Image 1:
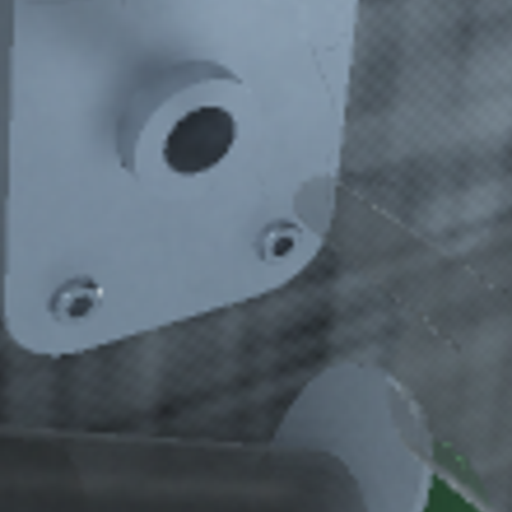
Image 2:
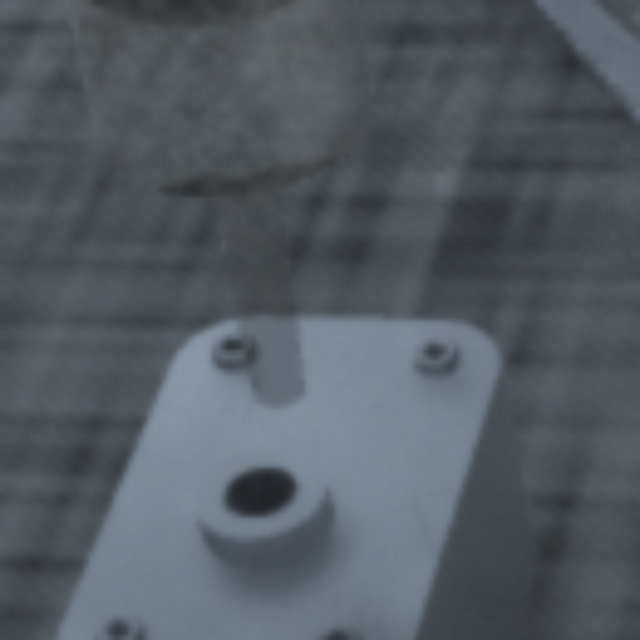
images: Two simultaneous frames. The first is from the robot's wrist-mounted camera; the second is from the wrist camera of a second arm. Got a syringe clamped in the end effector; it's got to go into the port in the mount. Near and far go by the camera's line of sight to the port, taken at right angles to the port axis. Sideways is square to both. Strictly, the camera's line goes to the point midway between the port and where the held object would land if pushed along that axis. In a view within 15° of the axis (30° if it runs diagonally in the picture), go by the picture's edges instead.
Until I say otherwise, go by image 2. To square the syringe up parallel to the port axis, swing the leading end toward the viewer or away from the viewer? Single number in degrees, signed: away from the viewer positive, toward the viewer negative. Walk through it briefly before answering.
If it were straight, the syringe would be seen about 52° from end-on
It's seen about 55° from end-on
Its back end leans 55 - 52 = 3° away from the viewer, so its leading end points toward the viewer
Answer: 3

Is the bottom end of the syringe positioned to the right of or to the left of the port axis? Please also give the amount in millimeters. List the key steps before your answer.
Leading end at (279, 391), port at (260, 492)
Gap along the axis ≈ 10.4 mm
Pushed straight in, it lands at (306, 495)
Its miss has a component of 44.0 px to the right
Scale that way ≈ 12.63 px/mm
Offset = 44.0 / 12.63 = 3.5 mm
Answer: 3.5 mm right

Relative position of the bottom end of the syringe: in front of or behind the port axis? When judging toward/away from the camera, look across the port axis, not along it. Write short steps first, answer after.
Image 2: leading end at (279, 391), port at (260, 492)
Image 1: leading end at (315, 197), port at (200, 140)
Let g be the gap along the axis, d the offset away from image 2's camera, and s the offset to the right in image 2
s ≈ 3.5 mm
In image 2 it looks 6.9 mm out along the axis: 0.77 g + 0.64 d - 0.01 s = 6.9
In image 1 it looks 9.0 mm out along the axis: 0.69 g - 0.71 d + 0.17 s = 9.0
Solving: g = 10.4 mm, d = -1.7 mm
Answer: In front

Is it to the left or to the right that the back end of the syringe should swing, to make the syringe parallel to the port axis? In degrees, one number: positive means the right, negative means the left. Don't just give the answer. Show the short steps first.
Leading end at (279, 391)
30 mm back along its center line: (219, 30)
If it were straight, that would be at (187, 48)
The difference has a component of 35.6 px to the right
At about 14.56 px/mm, that's 35.6 / 14.56 = 2.4 mm
Its back end leans asin(2.4 / 30) = 5° that way, so its leading end points to the left
Answer: -5
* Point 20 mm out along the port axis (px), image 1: (336, 276)
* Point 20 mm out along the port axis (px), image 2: (202, 288)
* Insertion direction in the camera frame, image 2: [0.12, 0.63, 0.77]
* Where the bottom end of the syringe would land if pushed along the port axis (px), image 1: (245, 130)

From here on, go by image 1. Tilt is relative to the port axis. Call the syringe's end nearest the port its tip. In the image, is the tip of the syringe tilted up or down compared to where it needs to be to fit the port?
down
